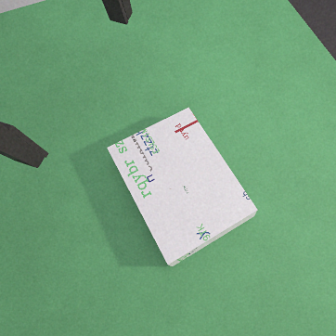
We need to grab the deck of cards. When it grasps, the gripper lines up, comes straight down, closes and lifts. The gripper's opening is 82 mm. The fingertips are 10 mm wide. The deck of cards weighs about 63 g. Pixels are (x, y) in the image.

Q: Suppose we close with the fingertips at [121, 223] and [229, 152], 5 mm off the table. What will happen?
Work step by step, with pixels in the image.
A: Way in: clear.
The fingers overlap it by 11 mm from their tips.
Width at the pads: 58 mm
Once gripped, the pads press on it about 5° from head-on.
Weight: about 63 g
Center of mass: [181, 182], 0 mm horizontally from the middle of where it's gripped
The pads can hold that.
Answer: It's held firmly, and lifts cleanly.
